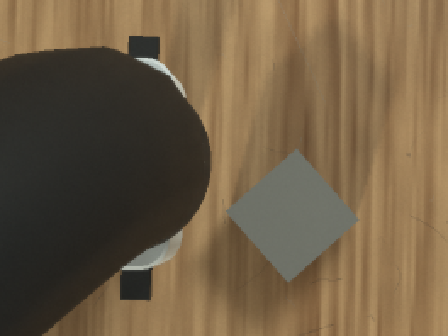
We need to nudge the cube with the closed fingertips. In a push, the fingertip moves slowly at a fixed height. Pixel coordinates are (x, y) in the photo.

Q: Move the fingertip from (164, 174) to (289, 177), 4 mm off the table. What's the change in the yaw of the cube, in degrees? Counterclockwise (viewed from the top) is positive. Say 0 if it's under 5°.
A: -23
